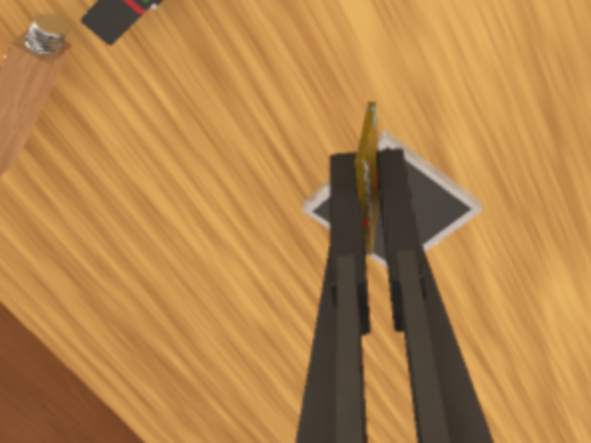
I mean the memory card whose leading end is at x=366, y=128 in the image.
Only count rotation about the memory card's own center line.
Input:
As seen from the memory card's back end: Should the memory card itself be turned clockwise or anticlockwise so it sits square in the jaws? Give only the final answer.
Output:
Clockwise
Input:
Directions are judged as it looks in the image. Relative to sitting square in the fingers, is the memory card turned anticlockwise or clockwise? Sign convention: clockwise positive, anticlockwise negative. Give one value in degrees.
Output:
11
